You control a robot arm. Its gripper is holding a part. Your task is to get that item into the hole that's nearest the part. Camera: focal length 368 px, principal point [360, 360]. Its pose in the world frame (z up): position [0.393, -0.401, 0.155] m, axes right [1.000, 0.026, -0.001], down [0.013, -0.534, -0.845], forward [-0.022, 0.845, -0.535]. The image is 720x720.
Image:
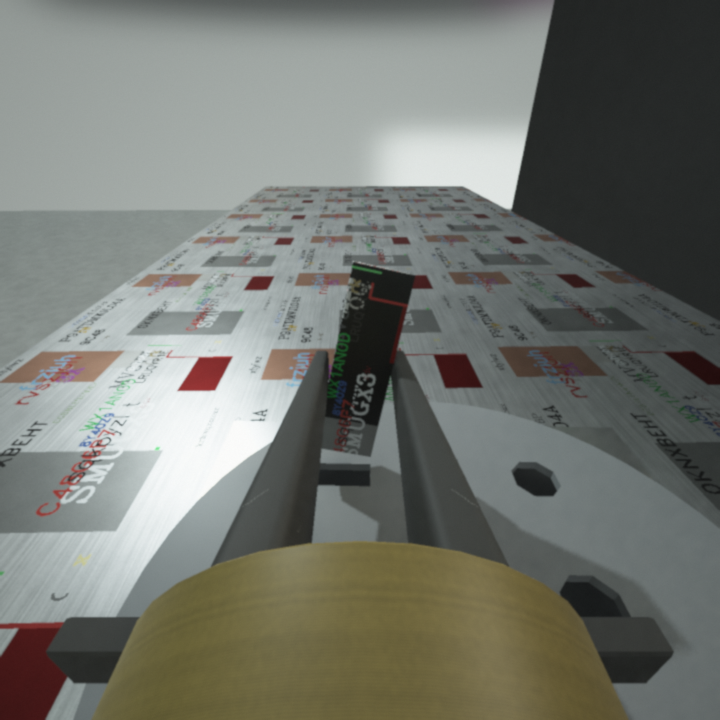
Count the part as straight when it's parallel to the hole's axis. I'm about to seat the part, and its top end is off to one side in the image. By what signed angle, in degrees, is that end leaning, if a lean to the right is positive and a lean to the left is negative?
13°
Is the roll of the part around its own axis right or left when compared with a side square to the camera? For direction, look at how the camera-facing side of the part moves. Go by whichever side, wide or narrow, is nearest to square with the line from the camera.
right
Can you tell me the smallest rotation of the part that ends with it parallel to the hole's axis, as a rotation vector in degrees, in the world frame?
[16, -12, 0]
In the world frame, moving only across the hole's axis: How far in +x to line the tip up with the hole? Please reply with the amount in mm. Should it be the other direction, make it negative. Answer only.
-0.1
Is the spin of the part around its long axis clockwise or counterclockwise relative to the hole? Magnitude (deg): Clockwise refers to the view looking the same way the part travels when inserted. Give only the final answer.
counterclockwise, 1°
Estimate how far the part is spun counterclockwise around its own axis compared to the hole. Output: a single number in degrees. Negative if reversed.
1
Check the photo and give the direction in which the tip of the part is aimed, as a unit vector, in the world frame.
[-0.20, -0.28, -0.94]
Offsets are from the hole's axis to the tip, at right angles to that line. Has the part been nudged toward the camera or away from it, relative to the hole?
Away from it
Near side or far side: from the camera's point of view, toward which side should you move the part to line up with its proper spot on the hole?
Near side
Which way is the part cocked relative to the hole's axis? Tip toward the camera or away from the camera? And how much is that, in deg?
toward, 15°
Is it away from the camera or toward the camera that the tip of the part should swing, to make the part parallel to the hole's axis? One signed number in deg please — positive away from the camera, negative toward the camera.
15
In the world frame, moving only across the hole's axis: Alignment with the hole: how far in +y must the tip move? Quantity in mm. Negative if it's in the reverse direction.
-6.0
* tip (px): [343, 445]
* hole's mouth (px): [343, 474]
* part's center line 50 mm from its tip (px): [368, 333]
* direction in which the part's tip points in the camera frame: [-0.21, 0.94, 0.27]
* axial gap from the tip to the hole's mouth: 11.4 mm
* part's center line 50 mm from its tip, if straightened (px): [340, 344]
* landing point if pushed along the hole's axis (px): [344, 463]
